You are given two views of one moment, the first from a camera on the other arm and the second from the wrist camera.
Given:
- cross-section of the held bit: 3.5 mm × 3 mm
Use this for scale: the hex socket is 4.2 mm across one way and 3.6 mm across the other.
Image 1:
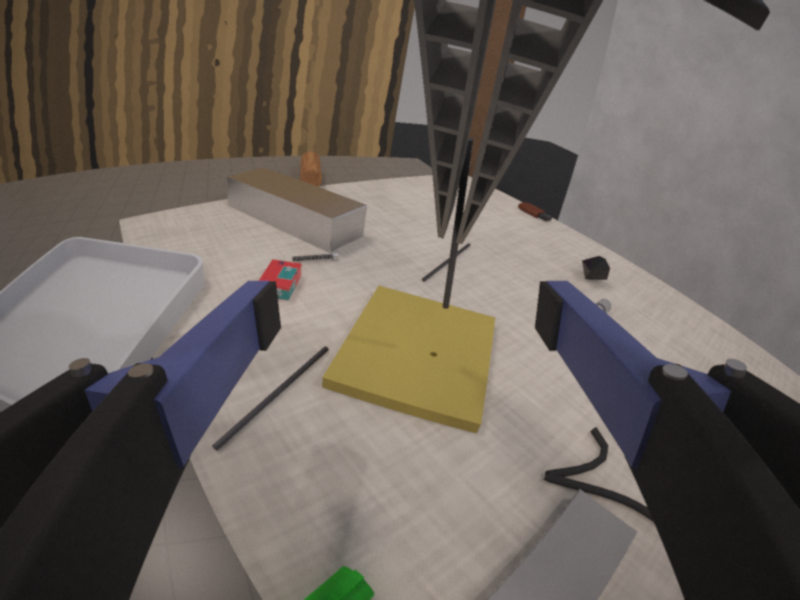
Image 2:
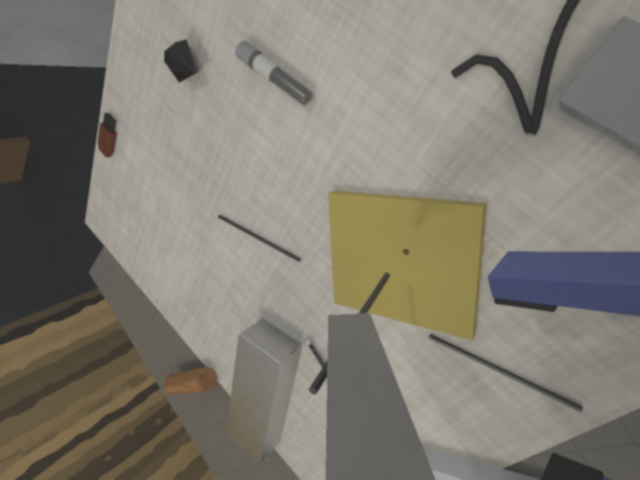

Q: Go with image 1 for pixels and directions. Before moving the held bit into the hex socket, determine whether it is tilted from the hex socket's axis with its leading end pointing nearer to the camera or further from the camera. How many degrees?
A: 7° further
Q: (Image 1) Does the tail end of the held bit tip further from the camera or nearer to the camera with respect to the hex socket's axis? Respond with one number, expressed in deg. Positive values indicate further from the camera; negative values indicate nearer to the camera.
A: -7
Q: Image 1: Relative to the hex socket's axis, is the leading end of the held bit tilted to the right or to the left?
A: right
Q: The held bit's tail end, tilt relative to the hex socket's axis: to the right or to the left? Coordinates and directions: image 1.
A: left
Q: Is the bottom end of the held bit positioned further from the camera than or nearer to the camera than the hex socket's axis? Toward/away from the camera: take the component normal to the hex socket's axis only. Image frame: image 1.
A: nearer
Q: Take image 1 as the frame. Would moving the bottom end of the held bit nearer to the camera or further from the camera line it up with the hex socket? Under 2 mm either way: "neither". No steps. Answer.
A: further
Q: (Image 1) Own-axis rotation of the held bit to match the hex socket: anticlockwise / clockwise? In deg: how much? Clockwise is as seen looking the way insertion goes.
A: Hard to tell from this view: somewhere between 11° clockwise and 28° anticlockwise. I'd look again from closer, or from another side.
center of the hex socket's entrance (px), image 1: [433, 354]
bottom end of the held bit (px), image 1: [445, 307]
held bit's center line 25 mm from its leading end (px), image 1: [452, 262]
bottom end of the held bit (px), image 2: [387, 275]
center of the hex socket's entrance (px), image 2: [406, 251]
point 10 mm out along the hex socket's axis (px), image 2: [398, 258]
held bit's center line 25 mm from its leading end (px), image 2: [369, 301]
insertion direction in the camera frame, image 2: [0.56, -0.31, 0.77]
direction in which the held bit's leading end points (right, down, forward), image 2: [0.44, -0.39, 0.81]
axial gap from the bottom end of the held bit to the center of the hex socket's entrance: 31.8 mm
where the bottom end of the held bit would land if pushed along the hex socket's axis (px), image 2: [411, 253]
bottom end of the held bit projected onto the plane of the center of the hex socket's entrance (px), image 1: [432, 358]
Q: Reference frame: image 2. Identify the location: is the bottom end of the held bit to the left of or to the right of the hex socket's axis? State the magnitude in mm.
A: 3.3 mm right
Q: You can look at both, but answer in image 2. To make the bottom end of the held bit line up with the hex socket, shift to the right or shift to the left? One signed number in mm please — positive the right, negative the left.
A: -3.3
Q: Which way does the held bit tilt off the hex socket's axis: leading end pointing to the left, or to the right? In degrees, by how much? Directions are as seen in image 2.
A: 8° left
